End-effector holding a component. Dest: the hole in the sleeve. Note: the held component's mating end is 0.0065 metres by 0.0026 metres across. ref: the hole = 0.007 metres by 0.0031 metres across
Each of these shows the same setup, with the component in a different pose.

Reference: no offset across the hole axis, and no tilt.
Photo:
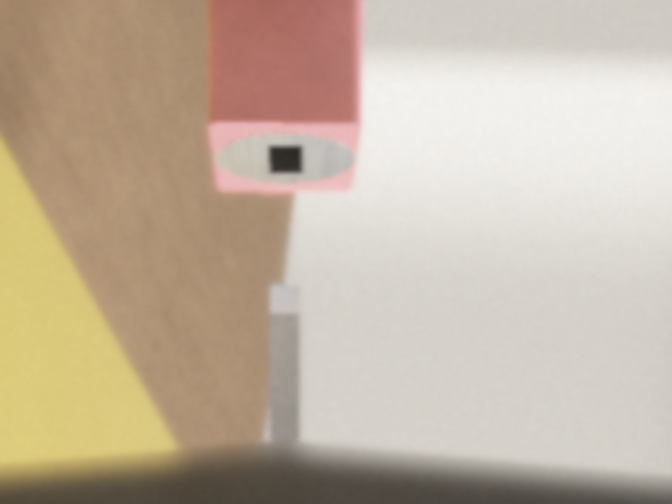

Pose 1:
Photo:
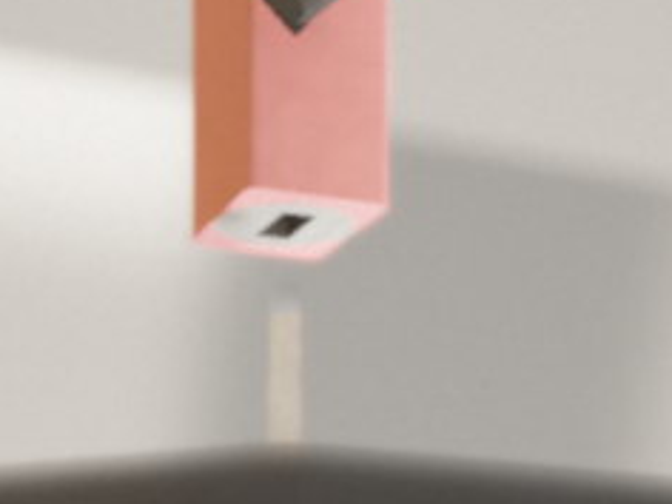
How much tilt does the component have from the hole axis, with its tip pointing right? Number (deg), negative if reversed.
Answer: 0

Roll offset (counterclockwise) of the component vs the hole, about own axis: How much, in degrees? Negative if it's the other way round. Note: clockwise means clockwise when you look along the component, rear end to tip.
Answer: +21

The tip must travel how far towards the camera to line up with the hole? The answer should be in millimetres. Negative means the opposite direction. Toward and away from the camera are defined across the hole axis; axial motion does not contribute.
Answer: 0

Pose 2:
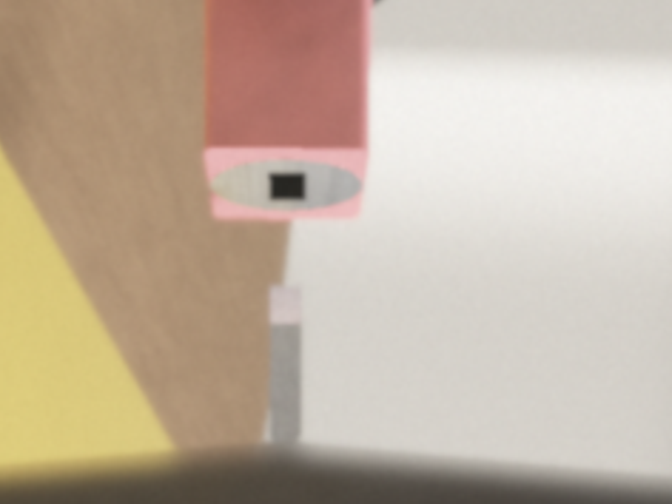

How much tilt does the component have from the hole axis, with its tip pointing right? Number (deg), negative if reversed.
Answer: 0

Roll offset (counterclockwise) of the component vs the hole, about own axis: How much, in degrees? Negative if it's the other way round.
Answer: 0

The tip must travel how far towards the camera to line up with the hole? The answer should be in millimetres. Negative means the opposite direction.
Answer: +2
